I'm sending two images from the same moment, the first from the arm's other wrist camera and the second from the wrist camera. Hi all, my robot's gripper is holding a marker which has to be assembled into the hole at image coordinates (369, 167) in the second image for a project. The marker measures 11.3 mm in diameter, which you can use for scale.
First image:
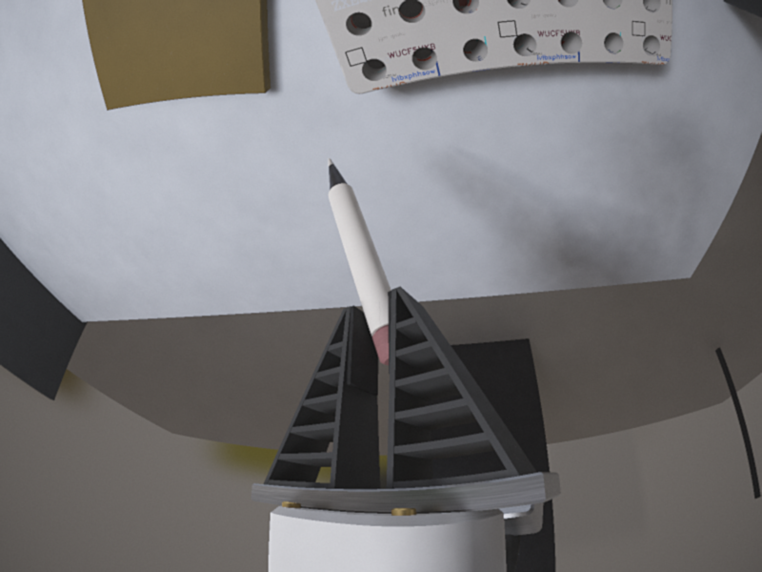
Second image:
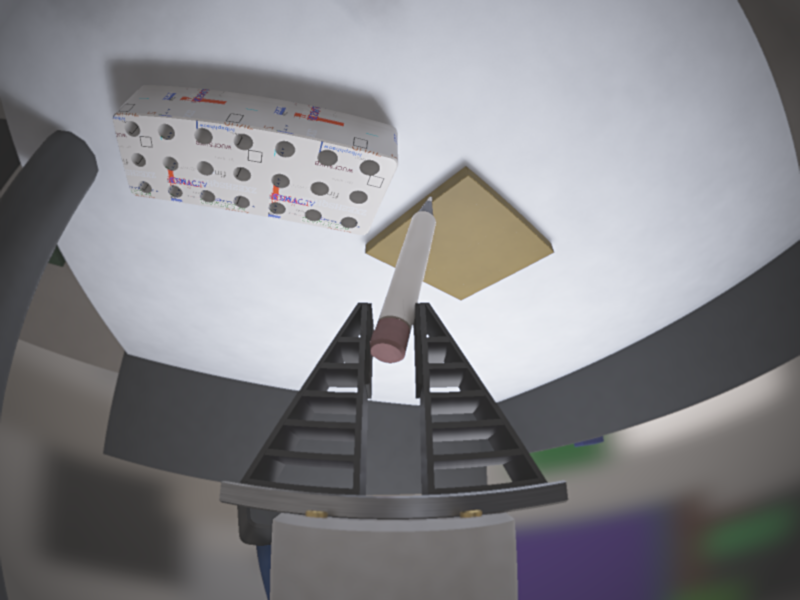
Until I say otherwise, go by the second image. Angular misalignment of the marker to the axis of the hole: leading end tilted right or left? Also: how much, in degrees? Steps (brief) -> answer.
Leading end at [430, 197]
50 mm back along its center line: [416, 249]
If it were straight, that would be at [438, 275]
The difference has a component of 23.7 px left
At about 2.34 px/mm, that's 23.7 / 2.34 = 10.1 mm
Its back end leans asin(10.1 / 50) = 12° that way, so its leading end points right
Answer: right, 12°
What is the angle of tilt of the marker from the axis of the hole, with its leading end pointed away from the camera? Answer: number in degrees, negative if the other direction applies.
18
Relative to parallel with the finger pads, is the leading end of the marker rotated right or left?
right
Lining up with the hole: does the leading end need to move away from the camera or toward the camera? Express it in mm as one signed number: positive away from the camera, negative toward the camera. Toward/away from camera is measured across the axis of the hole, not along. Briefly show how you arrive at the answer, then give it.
The second image: leading end at [430, 197], hole at [369, 167]
The first image: leading end at [329, 158], hole at [374, 69]
Let g be the gap along the axis, d the offset away from the second image's camera, and s the offset to the right in the second image
s ≈ 35.1 mm
In the second image it looks 13.1 mm out along the axis: 0.62 g + 0.78 d - 0.1 s = 13.1
In the first image it looks 47.4 mm out along the axis: 0.27 g - 0.62 d + 0.74 s = 47.4
Solving: g = 45.4 mm, d = -14.8 mm
Answer: 14.8
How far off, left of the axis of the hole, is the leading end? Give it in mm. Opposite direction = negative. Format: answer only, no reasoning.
-35.1
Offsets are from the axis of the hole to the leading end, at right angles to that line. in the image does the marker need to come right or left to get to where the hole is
left
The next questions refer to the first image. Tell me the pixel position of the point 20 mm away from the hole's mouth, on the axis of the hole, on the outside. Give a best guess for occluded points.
[371, 79]
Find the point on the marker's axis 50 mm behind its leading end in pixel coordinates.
[353, 231]
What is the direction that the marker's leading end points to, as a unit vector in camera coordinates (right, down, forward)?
[-0.30, -0.81, 0.50]
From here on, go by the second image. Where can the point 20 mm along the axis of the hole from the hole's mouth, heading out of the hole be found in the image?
[368, 187]
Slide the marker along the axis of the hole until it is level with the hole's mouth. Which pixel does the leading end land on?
[424, 148]
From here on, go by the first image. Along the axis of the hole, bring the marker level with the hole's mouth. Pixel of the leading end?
[341, 121]
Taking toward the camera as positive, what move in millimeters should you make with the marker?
37.3 mm
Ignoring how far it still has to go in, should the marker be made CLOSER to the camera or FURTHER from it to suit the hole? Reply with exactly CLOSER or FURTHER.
CLOSER
